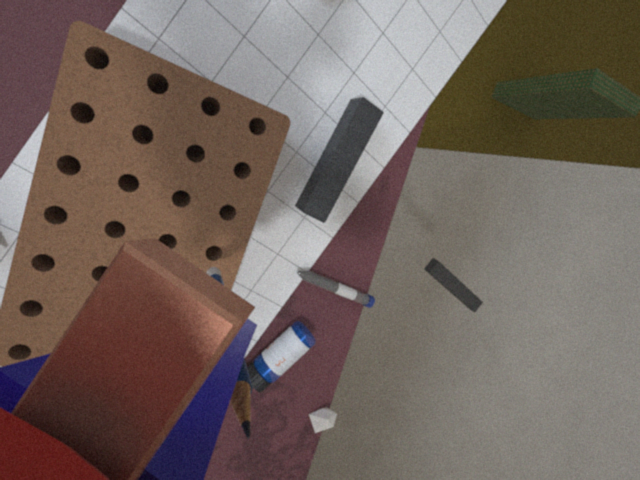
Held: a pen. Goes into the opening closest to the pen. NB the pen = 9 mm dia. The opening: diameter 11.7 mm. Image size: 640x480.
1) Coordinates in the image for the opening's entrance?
(213, 253)

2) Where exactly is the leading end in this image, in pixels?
(213, 273)

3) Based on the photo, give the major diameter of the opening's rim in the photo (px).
17 px

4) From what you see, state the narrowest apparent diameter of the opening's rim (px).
15 px

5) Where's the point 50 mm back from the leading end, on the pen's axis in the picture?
(220, 306)

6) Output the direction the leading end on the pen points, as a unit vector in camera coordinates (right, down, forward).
[-0.37, -0.22, 0.90]

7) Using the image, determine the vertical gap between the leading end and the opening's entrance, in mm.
28.6 mm

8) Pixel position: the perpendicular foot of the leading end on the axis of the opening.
(216, 268)

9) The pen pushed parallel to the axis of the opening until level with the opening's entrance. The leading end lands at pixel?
(210, 257)

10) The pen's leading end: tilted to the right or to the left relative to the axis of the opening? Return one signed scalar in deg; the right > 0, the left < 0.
-1

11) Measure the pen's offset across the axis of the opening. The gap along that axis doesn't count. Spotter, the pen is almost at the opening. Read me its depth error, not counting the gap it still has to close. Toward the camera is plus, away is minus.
-2.7 mm

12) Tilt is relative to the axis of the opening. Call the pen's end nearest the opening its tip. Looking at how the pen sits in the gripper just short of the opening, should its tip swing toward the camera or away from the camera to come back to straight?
Its tip should swing 3° toward the camera.

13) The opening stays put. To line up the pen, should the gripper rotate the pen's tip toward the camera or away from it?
Rotate the tip 3° toward the camera.
